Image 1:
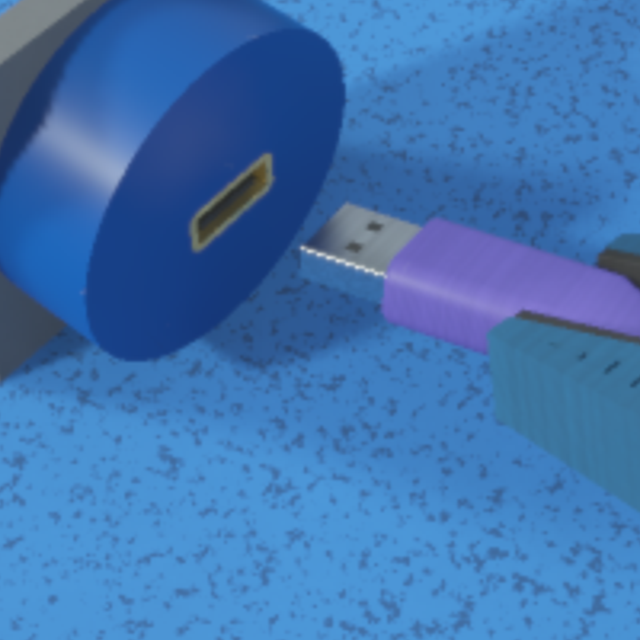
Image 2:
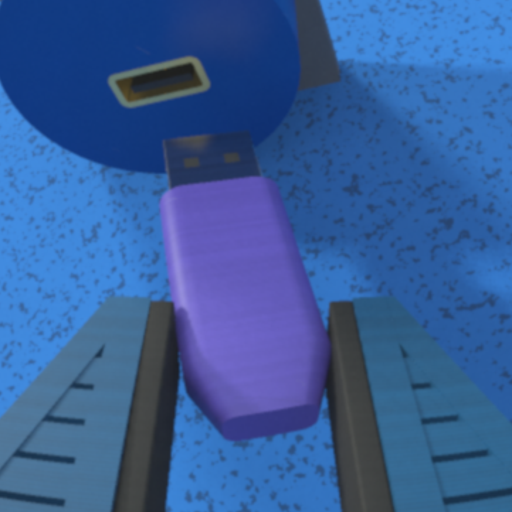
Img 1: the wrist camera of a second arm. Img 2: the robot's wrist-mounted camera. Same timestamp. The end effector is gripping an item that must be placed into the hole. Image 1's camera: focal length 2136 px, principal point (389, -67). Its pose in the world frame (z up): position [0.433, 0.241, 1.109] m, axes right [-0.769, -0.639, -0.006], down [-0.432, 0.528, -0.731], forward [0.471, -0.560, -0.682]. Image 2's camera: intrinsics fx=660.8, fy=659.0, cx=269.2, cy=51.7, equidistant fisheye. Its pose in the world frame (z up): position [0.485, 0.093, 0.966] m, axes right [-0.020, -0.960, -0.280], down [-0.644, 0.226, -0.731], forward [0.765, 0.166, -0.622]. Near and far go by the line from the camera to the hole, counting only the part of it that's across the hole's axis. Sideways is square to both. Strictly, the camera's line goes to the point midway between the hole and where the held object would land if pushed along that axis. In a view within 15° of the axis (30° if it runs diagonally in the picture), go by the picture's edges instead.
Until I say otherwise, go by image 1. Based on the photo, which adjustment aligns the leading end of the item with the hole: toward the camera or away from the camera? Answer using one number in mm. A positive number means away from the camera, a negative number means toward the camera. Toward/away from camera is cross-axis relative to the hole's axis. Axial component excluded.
-8
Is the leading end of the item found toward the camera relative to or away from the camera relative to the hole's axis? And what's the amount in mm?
8 mm away
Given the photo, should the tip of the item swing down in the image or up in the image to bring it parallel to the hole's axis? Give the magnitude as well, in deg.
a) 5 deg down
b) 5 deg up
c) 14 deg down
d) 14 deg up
d
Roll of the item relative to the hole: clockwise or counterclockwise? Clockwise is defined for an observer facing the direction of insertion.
clockwise
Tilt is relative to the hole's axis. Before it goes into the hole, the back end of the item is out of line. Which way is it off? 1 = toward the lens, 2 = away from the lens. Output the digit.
2
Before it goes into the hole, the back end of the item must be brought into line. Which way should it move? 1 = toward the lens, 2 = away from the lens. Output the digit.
1
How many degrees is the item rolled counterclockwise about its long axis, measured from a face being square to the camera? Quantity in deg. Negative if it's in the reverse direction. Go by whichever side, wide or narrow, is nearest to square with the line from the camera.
36
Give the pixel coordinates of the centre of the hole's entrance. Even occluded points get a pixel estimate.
(232, 202)
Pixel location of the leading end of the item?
(322, 239)
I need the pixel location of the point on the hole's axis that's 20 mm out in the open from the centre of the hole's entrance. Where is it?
(357, 285)
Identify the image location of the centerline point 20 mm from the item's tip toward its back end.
(469, 287)
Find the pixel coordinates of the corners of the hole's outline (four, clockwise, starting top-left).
(195, 219), (265, 159), (267, 184), (198, 245)
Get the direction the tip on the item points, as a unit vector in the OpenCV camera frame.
[-0.89, -0.23, 0.40]
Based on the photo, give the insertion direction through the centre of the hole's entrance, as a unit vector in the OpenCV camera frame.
[-0.77, -0.43, 0.47]
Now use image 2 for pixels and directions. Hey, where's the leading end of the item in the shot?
(206, 146)
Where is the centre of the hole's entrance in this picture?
(158, 82)
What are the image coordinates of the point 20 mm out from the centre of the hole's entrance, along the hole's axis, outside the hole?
(142, 191)
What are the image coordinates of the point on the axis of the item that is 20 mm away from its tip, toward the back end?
(230, 251)
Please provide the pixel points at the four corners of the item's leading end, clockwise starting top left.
(162, 138), (249, 128), (249, 153), (165, 163)
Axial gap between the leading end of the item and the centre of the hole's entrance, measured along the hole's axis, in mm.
9 mm
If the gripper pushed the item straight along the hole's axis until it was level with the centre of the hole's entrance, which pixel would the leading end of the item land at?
(209, 100)
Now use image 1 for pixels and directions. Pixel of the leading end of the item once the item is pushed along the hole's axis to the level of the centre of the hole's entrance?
(267, 202)
